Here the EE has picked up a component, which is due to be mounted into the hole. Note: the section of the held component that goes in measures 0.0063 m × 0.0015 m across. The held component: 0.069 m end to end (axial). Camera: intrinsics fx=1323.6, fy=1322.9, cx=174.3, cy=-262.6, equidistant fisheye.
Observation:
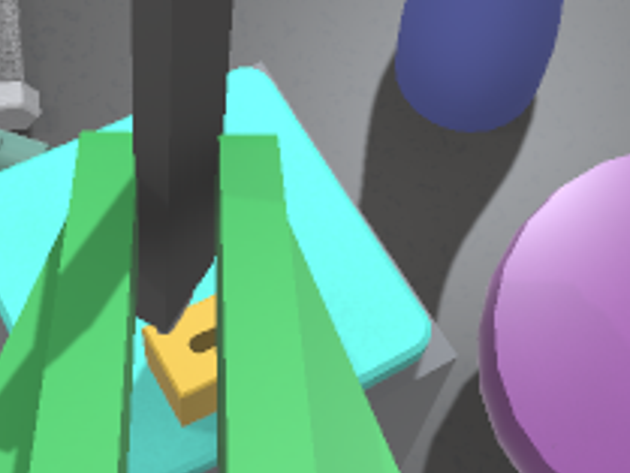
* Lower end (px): (174, 322)
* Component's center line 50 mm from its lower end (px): (181, 92)

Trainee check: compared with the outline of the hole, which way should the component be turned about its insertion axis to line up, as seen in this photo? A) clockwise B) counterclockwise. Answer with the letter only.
A

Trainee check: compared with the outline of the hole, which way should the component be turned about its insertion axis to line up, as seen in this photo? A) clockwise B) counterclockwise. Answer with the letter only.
A

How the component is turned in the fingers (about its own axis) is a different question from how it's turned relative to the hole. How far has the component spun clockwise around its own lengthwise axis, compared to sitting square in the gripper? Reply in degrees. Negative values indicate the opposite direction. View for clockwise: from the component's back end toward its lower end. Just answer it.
30
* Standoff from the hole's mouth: 10.8 mm
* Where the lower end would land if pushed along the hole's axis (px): (177, 354)
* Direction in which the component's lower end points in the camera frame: [-0.01, 0.72, 0.69]
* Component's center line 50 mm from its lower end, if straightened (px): (157, 96)

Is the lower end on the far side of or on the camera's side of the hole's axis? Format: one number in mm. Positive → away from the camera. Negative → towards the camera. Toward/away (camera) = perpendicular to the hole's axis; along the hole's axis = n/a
-2.2

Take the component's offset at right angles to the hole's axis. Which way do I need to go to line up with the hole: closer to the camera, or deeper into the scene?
Deeper into the scene.

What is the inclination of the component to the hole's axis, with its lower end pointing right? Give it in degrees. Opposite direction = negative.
-2
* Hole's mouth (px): (217, 335)
